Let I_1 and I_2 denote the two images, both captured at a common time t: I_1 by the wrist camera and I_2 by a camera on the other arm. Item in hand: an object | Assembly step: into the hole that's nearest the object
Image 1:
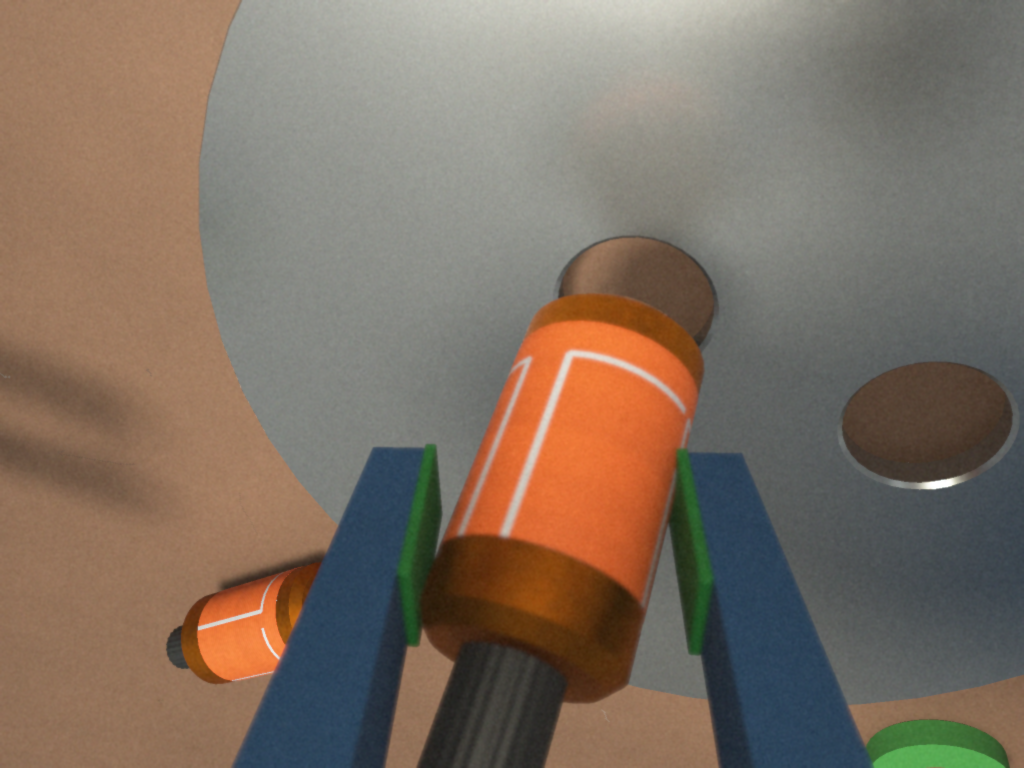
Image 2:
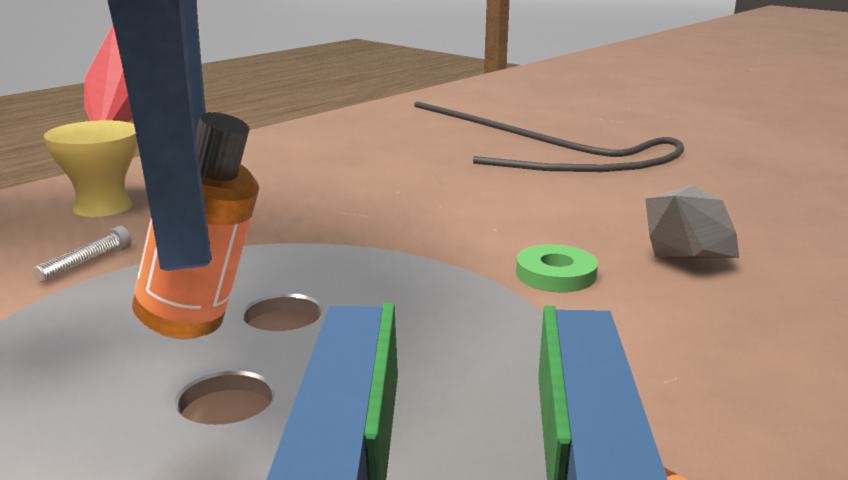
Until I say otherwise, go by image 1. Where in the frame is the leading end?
x=617, y=343
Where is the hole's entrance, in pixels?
x=633, y=310
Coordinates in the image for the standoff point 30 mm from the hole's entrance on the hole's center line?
x=608, y=432
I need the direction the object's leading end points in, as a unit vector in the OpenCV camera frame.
[0.31, -0.79, 0.53]
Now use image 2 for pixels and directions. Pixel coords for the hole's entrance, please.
x=225, y=396
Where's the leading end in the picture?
x=176, y=317
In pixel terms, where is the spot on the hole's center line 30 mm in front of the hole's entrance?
x=216, y=294
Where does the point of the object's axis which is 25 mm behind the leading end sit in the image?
x=197, y=232
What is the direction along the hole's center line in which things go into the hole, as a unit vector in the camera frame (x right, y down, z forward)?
[-0.01, 0.92, 0.38]
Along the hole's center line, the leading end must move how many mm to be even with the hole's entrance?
24.5 mm
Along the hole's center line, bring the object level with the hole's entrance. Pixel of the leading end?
x=186, y=399
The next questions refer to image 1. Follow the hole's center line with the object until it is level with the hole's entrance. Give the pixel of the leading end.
x=637, y=253
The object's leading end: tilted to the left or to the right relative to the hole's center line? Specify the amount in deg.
4° right
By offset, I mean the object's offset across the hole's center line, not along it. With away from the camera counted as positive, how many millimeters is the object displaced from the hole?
-10.0 mm
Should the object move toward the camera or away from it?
away
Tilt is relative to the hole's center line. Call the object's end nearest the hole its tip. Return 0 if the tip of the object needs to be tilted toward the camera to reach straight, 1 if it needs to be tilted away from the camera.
1
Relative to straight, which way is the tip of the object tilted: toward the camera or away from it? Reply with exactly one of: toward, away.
toward
